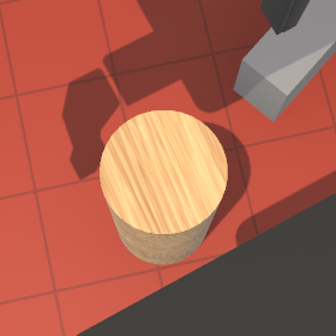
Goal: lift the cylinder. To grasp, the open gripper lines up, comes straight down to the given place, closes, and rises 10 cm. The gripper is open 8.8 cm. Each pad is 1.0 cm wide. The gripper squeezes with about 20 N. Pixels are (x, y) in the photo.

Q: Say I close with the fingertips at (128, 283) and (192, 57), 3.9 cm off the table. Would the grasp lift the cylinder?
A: Yes.
